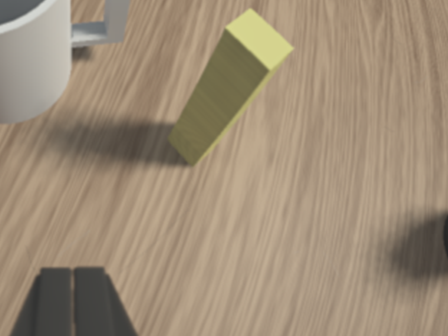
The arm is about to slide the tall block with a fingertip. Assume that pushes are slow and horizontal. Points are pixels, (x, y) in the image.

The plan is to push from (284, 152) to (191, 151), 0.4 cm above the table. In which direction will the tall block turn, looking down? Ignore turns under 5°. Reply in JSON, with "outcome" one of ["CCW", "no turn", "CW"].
{"outcome": "CW"}
